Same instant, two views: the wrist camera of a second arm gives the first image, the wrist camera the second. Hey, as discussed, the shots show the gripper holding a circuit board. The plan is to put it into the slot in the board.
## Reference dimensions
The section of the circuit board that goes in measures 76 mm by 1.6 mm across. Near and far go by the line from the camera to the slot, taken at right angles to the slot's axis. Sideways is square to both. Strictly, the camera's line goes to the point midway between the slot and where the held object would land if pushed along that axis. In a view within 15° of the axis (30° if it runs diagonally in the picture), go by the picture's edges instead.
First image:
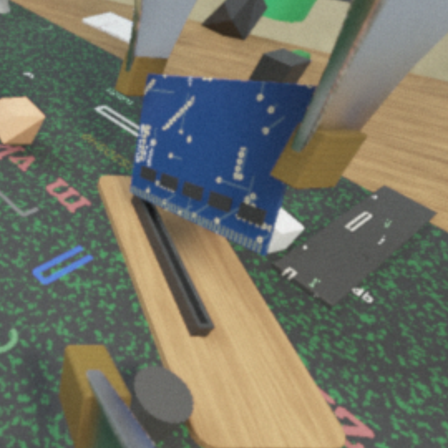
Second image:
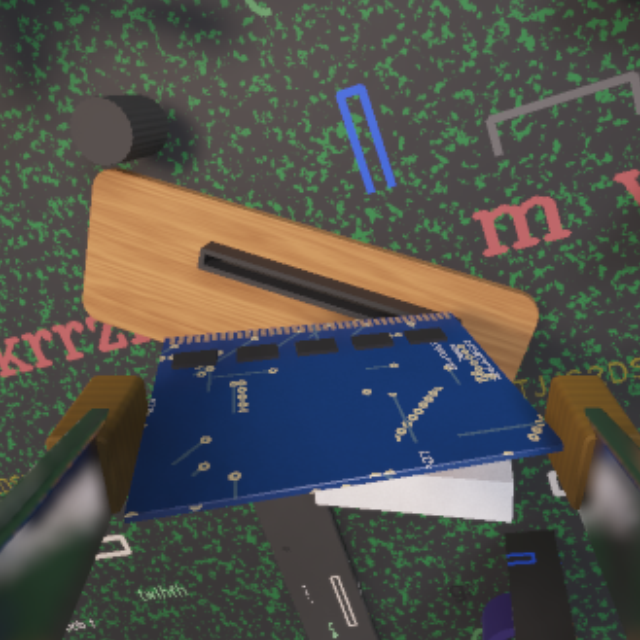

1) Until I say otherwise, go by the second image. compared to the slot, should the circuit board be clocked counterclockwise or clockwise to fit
clockwise
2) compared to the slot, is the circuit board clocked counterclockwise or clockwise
counterclockwise
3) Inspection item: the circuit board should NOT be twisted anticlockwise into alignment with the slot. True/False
True
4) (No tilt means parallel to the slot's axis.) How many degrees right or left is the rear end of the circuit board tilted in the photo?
21° right.
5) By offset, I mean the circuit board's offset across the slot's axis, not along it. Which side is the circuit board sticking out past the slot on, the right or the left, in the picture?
right
